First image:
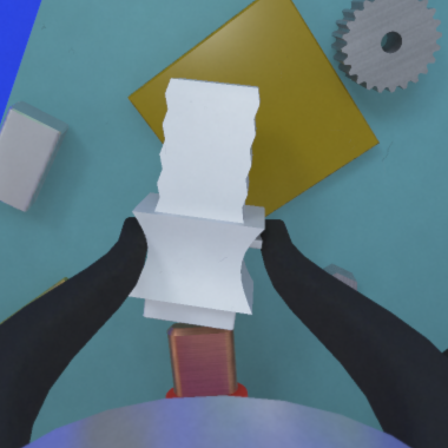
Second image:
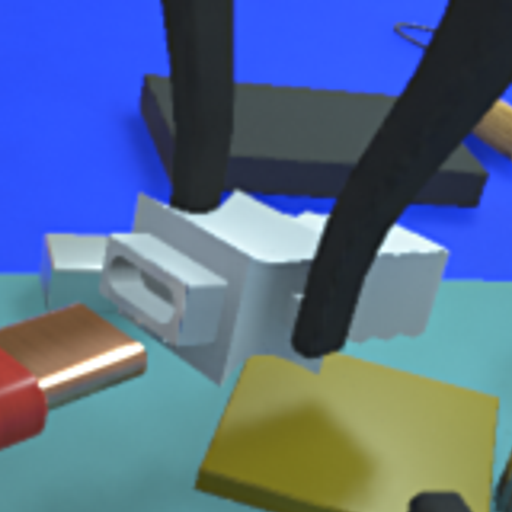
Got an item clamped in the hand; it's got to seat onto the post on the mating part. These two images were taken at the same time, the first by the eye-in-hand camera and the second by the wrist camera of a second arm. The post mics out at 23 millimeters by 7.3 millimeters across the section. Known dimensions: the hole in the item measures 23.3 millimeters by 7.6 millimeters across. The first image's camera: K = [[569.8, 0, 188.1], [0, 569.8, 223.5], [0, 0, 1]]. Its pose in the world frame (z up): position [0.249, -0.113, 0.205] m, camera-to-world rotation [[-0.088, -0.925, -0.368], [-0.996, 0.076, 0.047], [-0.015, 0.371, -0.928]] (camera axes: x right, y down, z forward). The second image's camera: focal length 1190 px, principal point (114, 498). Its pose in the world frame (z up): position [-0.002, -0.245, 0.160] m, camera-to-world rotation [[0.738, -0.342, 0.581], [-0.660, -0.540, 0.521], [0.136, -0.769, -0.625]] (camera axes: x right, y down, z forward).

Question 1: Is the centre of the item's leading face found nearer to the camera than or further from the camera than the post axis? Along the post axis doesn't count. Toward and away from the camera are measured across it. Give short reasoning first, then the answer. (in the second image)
The second image: leading end at (140, 289), post at (114, 336)
The first image: leading end at (190, 315), post at (199, 324)
Let g be the gap along the axis, d the offset away from the second image's camera, and s the offset downward in the second image
s ≈ -7.2 mm
In the second image it looks 8.0 mm out along the axis: 0.78 g - 0.62 d - 0.01 s = 8.0
In the first image it looks 3.0 mm out along the axis: 0.85 g + 0.36 d + 0.39 s = 3.0
Solving: g = 8.0 mm, d = -2.7 mm
Answer: nearer
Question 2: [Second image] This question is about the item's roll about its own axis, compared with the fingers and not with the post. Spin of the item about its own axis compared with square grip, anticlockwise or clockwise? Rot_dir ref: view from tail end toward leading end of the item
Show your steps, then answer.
Across its leading end, its midline runs from (134, 319) to (146, 257)
Square in the fingers, that would run from (133, 318) to (148, 259)
So it's rolled about 6° clockwise
Answer: clockwise
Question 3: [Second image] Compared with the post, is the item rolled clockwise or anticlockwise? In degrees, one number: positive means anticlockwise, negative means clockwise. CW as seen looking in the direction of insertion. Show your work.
Across its leading end, its midline runs from (134, 319) to (146, 257)
Matched to the post, that would run from (133, 318) to (148, 259)
So it's rolled about 6° clockwise
Answer: -6
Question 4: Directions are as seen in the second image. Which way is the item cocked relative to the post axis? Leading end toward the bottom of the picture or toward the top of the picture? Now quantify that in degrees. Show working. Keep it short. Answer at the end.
Leading end at (140, 289)
50 mm back along its center line: (325, 277)
If it were straight, that would be at (303, 235)
The difference has a component of 46.8 px toward the bottom of the picture
At about 4.54 px/mm, that's 46.8 / 4.54 = 10.3 mm
Its tail end leans asin(10.3 / 50) = 12° that way, so its leading end points toward the top of the picture
Answer: up, 12°
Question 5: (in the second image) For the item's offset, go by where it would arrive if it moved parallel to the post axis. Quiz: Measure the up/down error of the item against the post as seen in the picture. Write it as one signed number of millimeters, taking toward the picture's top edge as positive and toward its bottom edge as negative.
+7.2 mm
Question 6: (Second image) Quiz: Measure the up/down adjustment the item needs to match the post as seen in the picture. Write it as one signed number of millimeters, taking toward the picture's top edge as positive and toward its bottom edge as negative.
-7.2 mm
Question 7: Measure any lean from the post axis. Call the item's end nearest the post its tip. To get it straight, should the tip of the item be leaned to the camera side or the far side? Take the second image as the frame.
Lean it 4° to the camera side.
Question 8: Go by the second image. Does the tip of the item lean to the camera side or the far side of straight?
It leans to the far side, by 4°.
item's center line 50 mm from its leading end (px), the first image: (207, 163)
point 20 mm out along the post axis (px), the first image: (194, 271)
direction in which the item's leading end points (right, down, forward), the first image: [-0.10, 0.96, 0.26]
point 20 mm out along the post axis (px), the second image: (185, 311)
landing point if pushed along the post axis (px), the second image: (111, 298)
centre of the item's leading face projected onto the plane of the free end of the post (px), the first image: (192, 336)
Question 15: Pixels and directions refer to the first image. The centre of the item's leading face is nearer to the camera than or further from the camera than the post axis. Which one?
nearer
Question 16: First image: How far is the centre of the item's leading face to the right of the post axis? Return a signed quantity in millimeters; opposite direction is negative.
-2.9
